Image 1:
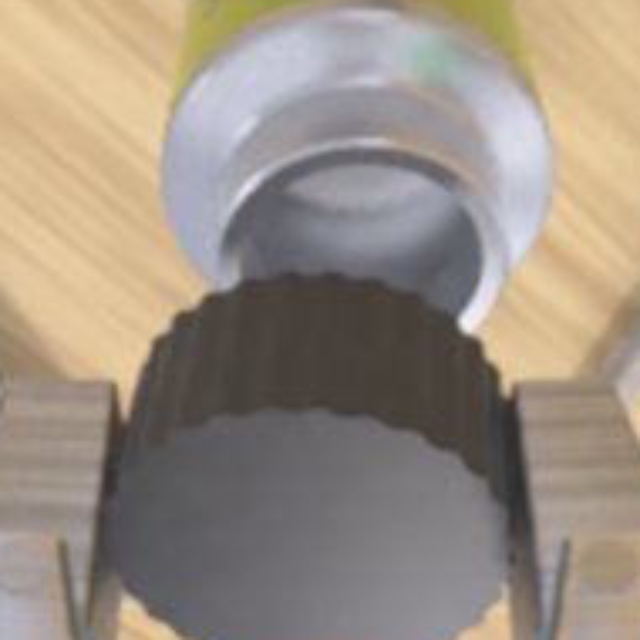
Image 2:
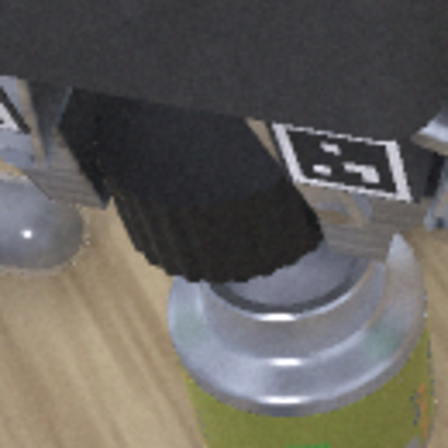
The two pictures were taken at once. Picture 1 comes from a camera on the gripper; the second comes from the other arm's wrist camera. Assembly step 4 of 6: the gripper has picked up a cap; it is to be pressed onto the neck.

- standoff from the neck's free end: 15.9 mm
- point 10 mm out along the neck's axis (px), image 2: (279, 202)
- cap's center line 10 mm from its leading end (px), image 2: (222, 148)
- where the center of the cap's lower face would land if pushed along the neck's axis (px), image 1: (320, 304)
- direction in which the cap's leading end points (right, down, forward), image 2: [0.04, 0.63, 0.78]
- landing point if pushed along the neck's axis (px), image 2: (252, 261)
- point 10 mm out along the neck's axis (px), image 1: (365, 334)
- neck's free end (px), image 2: (286, 243)
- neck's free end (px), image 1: (362, 267)
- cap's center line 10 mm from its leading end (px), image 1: (312, 498)
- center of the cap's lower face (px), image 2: (237, 194)
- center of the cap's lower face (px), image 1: (321, 416)

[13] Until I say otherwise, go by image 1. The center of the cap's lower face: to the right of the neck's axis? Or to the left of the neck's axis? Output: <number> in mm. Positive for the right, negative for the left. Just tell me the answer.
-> -4.1

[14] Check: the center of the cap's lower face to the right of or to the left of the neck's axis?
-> left

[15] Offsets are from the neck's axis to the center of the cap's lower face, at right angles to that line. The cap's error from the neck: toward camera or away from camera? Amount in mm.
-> Away from camera, 4.4 mm.

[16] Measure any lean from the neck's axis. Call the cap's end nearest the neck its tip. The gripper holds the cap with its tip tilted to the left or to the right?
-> The tip is tilted to the right.

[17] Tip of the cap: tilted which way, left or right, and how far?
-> 4° to the right

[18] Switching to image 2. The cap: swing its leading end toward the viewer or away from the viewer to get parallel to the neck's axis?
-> away

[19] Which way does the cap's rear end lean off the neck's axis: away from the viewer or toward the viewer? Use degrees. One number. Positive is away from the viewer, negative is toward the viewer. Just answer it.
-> 2
